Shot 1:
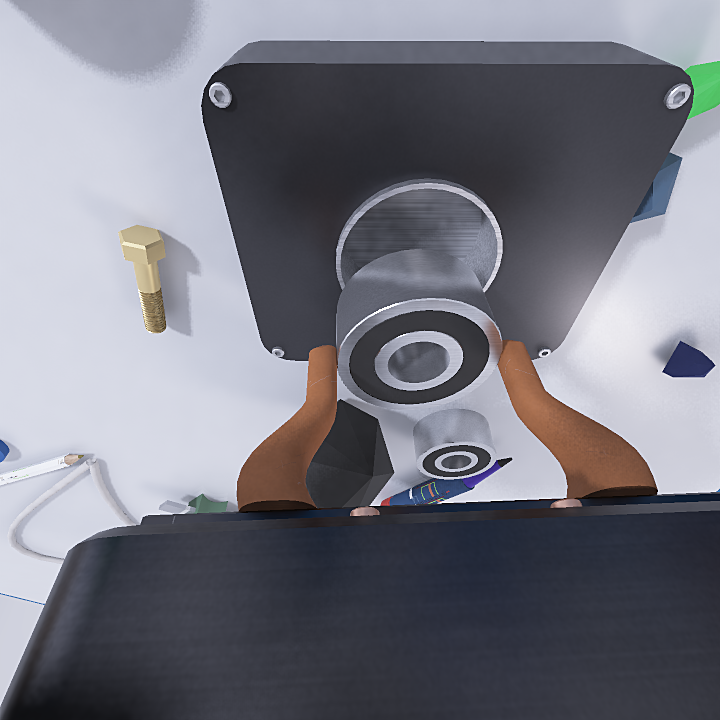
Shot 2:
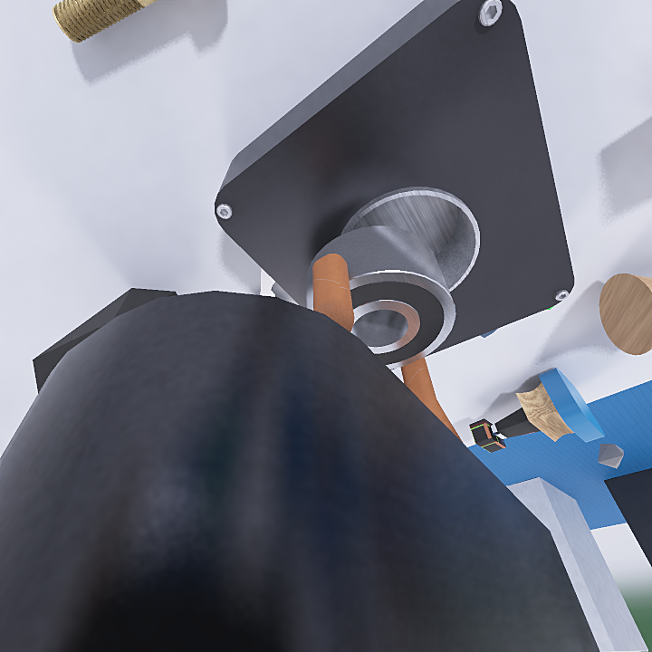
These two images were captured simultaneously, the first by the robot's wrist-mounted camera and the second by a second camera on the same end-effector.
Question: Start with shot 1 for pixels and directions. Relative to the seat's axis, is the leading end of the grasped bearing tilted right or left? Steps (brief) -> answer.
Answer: Leading end at (409, 313)
20 mm back along its center line: (418, 360)
If it were straight, that would be at (415, 360)
The difference has a component of 2.6 px right
At about 3.67 px/mm, that's 2.6 / 3.67 = 0.7 mm
Its rear end leans asin(0.7 / 20) = 2° that way, so its leading end points left
So: left
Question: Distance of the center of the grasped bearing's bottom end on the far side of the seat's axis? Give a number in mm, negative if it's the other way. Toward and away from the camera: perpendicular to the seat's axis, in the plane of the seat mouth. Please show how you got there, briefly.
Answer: Shot 1: leading end at (409, 313), seat at (417, 265)
Shot 2: leading end at (371, 283), seat at (406, 259)
Let g be the gap along the axis, d the offset away from shot 1's camera, and s the offset to the right in shot 1
s ≈ -4.7 mm
In shot 1 it looks 13.4 mm out along the axis: 0.57 g + 0.82 d + 0.03 s = 13.4
In shot 2 it looks -13.6 mm across the axis (right is positive): -0.91 d + 0.41 s = -13.6
Solving: g = 5.3 mm, d = 12.8 mm
So: 12.8
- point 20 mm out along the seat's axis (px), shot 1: (425, 310)
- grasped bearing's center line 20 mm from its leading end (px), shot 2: (379, 327)
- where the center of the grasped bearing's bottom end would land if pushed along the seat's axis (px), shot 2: (369, 274)
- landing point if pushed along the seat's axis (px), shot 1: (407, 302)
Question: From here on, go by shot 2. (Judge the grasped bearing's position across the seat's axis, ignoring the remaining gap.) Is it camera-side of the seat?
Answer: No.
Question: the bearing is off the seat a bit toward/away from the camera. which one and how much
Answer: away, 2.2 mm
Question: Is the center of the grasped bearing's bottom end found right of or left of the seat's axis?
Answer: left
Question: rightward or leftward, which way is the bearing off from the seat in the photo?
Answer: leftward
